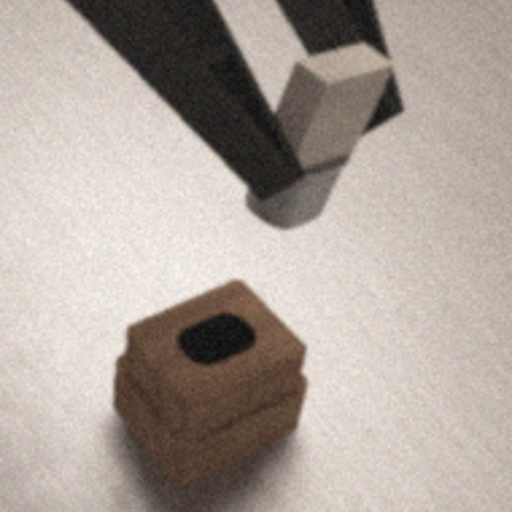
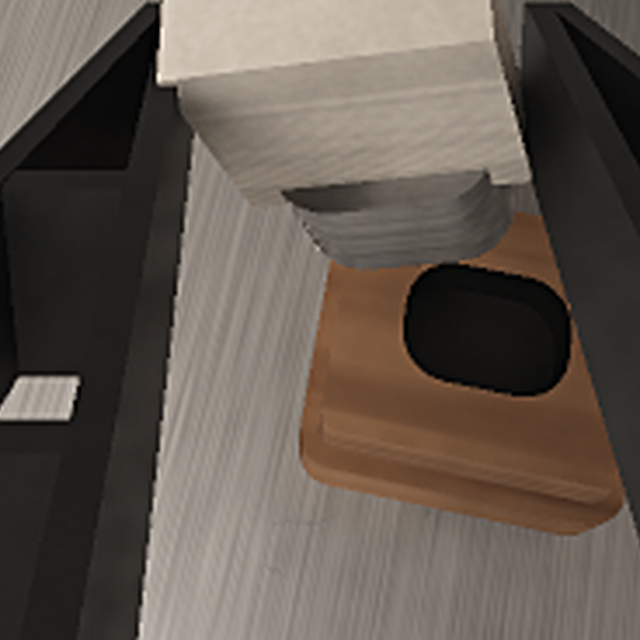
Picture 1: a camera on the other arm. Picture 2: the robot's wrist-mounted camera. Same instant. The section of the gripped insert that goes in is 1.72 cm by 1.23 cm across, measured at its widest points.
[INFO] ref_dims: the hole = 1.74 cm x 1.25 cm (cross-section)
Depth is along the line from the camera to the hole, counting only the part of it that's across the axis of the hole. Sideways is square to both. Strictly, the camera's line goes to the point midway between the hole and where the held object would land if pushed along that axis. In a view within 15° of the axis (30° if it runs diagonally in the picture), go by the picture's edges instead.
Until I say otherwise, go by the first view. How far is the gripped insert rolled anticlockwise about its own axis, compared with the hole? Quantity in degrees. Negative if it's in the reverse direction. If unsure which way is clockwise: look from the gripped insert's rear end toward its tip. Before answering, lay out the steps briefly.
Across its tip, its midline runs from (260, 191) to (303, 224)
Matched to the hole, that would run from (264, 190) to (299, 226)
So it's rolled about 11° anticlockwise
So: 11

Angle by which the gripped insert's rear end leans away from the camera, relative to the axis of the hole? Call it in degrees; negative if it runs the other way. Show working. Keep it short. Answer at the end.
If it were straight, the gripped insert would be seen about 50° from end-on
It's seen about 61° from end-on
Its rear end leans 61 - 50 = 11° further from the camera, so its tip points nearer to the camera
So: 11

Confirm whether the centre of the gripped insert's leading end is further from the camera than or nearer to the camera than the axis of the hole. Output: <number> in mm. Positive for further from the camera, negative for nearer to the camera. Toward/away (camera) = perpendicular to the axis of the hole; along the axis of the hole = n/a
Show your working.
The first view: tip at (281, 208), hole at (216, 338)
The second view: tip at (411, 198), hole at (487, 328)
Let g be the gap along the axis, d the offset away from the first view's camera, and s the offset to the right in the first view
s ≈ 8.7 mm
In the first view it looks 27.0 mm out along the axis: 0.7 g + 0.72 d - 0.02 s = 27.0
In the second view it looks 5.6 mm out along the axis: 0.27 g - 0.9 d + 0.33 s = 5.6
Solving: g = 32.0 mm, d = 6.6 mm
So: 6.6

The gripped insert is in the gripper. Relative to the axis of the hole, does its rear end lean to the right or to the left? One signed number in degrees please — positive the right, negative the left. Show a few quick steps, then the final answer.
Tip at (281, 208)
30 mm back along its center line: (343, 70)
If it were straight, that would be at (306, 76)
The difference has a component of 35.8 px to the right
At about 5.62 px/mm, that's 35.8 / 5.62 = 6.4 mm
Its rear end leans asin(6.4 / 30) = 12° that way, so its tip points to the left
So: 12

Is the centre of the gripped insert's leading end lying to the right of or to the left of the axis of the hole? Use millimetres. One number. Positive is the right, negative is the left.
8.7

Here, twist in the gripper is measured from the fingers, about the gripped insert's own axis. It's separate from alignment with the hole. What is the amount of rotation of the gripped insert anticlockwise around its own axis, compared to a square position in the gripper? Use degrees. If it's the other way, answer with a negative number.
-1
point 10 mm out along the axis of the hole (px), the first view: (221, 305)
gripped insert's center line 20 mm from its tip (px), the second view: (359, 90)
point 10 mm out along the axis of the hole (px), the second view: (501, 303)
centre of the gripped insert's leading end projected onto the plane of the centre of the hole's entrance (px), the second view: (385, 297)
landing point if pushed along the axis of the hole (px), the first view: (260, 323)
